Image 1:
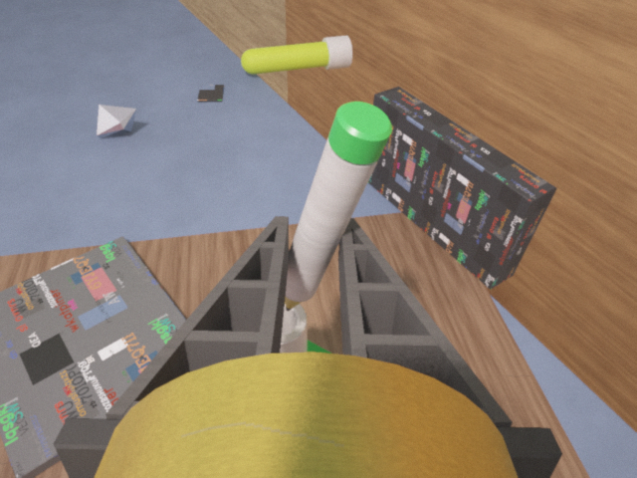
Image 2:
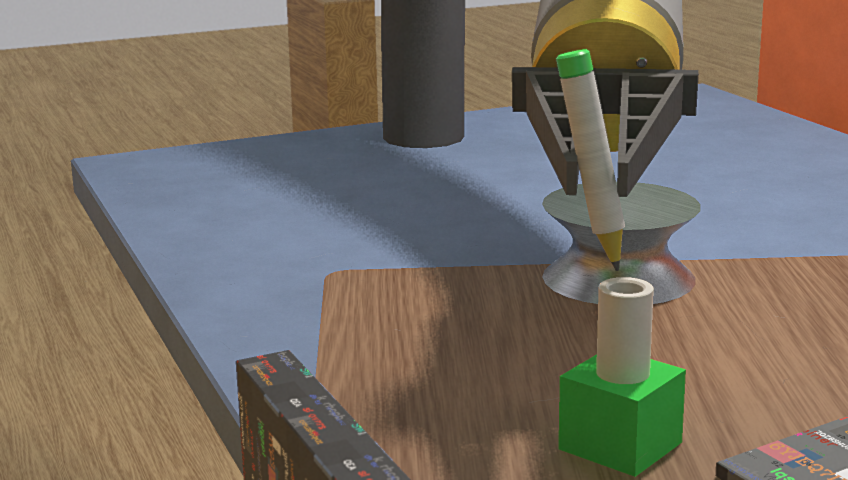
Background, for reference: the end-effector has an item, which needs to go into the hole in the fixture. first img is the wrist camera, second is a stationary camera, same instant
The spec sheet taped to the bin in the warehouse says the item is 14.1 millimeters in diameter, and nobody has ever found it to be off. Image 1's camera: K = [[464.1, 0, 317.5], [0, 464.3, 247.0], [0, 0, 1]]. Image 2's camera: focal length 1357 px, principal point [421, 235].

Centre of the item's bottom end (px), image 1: [287, 309]
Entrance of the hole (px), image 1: [278, 319]
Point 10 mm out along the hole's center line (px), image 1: [277, 304]
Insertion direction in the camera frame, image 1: [-0.02, 0.69, 0.72]
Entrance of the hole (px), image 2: [626, 286]
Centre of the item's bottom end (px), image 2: [617, 270]
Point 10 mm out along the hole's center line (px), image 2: [626, 264]
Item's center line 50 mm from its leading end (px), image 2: [594, 157]
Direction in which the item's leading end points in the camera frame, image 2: [0.22, 0.96, 0.19]
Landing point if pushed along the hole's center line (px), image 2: [616, 286]
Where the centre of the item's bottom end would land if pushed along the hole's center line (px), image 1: [288, 320]
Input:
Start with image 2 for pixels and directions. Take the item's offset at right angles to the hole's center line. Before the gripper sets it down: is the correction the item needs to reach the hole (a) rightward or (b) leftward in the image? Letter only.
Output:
a
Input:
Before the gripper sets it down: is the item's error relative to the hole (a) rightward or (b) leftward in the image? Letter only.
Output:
b
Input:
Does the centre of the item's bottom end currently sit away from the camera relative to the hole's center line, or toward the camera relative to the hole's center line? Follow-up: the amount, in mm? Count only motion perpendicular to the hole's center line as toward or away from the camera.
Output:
Away, 0.3 mm
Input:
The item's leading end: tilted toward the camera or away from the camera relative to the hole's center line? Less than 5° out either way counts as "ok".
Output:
Toward
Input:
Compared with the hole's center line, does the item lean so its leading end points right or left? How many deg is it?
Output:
Right, 13°
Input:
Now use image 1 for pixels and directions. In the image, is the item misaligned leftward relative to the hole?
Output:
No
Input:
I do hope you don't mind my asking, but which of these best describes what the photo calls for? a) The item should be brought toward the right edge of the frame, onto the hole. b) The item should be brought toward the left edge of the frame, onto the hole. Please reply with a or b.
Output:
b
